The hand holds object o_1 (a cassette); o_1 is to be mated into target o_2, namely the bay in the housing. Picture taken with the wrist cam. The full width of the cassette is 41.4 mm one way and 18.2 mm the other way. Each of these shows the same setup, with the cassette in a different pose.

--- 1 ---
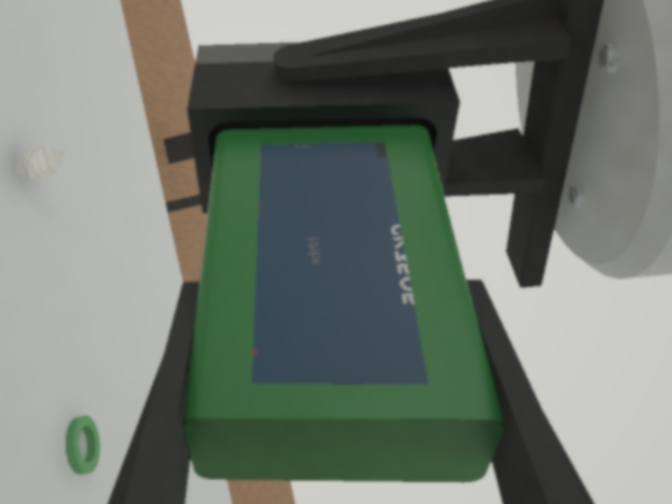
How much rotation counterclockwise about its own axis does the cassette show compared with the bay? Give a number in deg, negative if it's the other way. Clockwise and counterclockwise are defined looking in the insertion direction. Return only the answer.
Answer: 0
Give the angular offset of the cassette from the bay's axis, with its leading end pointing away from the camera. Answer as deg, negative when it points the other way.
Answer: 0
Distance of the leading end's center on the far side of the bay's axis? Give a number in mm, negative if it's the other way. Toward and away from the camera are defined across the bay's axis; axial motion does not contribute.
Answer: 0
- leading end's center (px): [320, 162]
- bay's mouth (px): [320, 162]
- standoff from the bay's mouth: 0 mm

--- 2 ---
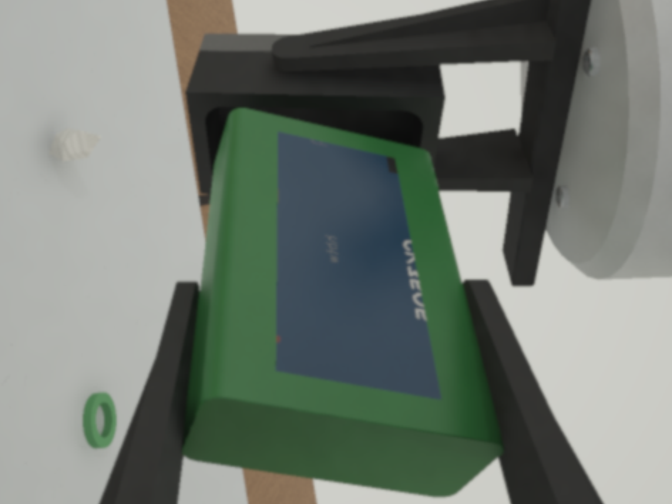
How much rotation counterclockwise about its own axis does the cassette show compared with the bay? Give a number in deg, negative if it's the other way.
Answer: -18
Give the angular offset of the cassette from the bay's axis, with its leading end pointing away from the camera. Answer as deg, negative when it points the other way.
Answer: 0
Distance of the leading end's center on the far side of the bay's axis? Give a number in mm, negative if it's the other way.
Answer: -2
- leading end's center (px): [320, 162]
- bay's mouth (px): [311, 149]
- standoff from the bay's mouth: 6 mm

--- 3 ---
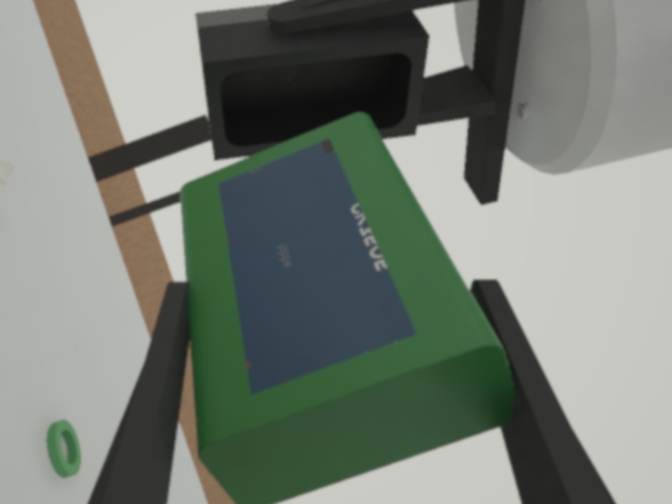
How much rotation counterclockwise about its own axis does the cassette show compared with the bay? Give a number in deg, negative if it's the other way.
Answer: 18
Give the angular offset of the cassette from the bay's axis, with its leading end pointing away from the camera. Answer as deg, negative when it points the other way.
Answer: 7
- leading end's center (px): [284, 181]
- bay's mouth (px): [316, 101]
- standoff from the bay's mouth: 26 mm
